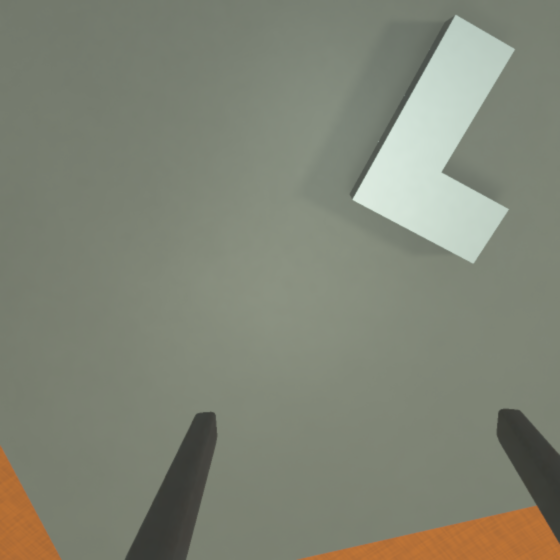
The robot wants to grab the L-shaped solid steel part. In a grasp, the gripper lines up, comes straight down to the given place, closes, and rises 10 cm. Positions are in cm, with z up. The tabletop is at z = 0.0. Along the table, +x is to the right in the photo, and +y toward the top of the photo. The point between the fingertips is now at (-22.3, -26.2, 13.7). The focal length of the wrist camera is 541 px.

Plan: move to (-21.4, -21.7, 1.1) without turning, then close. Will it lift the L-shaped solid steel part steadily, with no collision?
No

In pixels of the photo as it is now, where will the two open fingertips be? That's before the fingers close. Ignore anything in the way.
(279, 165) and (426, 161)

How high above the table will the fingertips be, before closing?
1.1 cm

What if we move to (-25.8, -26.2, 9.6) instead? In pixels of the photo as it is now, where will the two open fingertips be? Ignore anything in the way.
(121, 347) and (328, 344)

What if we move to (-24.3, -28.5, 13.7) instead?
(136, 510) and (398, 510)

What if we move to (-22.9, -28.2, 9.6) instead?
(219, 409) and (421, 407)
